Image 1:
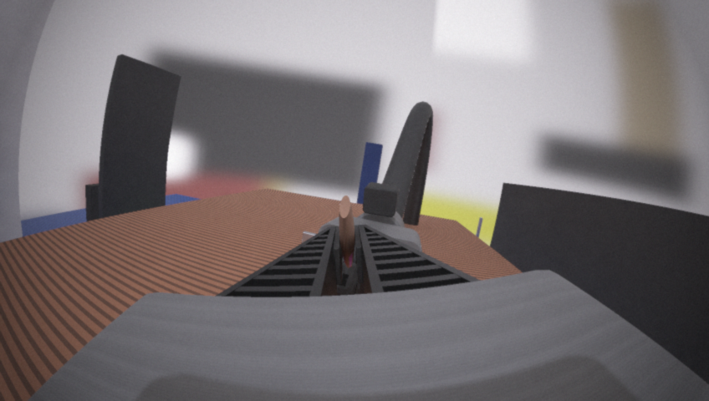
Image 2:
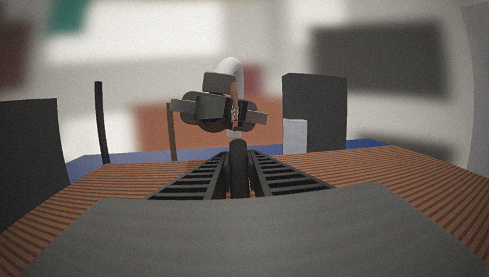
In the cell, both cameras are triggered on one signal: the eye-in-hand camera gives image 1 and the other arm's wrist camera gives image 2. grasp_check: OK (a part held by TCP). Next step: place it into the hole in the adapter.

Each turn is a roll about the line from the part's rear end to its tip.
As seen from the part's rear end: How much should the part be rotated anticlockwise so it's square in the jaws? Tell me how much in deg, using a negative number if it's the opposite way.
7
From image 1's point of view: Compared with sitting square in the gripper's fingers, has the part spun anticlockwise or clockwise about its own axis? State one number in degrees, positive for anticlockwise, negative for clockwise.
-7
